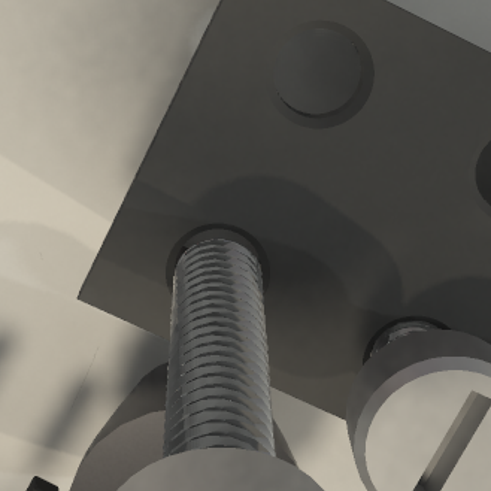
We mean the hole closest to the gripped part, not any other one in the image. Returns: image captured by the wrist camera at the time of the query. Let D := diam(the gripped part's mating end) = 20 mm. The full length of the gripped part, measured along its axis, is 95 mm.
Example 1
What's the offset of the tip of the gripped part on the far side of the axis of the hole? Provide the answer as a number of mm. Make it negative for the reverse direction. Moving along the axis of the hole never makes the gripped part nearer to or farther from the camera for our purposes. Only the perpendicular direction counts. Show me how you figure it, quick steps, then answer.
Leading end at (217,274), hole at (217,273)
Gap along the axis ≈ 3.9 mm
Pushed straight in, it lands at (217,268)
Its miss has a component of 5.3 px towards the camera
Scale that way ≈ 4.11 px/mm
Offset = 5.3 / 4.11 = 1.3 mm
Answer: -1.3

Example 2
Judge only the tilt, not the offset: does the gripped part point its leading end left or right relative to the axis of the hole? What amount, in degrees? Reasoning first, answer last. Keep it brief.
Leading end at (217,274)
50 mm back along its center line: (219,417)
If it were straight, that would be at (216,370)
The difference has a component of 2.7 px right
At about 5.55 px/mm, that's 2.7 / 5.55 = 0.5 mm
Its tail end leans asin(0.5 / 50) = 1° that way, so its leading end points left
Answer: Left, 1°

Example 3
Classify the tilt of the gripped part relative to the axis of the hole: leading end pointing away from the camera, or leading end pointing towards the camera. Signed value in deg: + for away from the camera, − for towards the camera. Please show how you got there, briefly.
Leading end at (217,274)
50 mm back along its center line: (219,417)
If it were straight, that would be at (216,370)
The difference has a component of 49.9 px away from the camera
At about 5.11 px/mm, that's 49.9 / 5.11 = 9.8 mm
Its tail end leans asin(9.8 / 50) = 11° that way, so its leading end points towards the camera
Answer: -11
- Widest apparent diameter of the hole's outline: 87 px
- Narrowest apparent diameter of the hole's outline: 82 px
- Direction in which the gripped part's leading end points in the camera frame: [-0.01, -0.41, 0.91]
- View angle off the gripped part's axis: 31°
